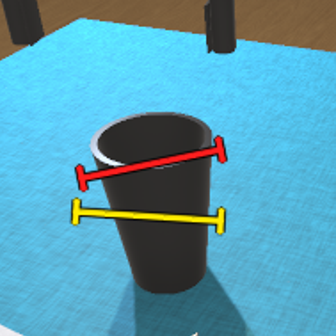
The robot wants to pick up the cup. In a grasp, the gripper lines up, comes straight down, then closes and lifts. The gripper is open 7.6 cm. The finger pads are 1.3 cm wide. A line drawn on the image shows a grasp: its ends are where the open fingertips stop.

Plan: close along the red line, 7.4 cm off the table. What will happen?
It's held firmly, and lifts cleanly.
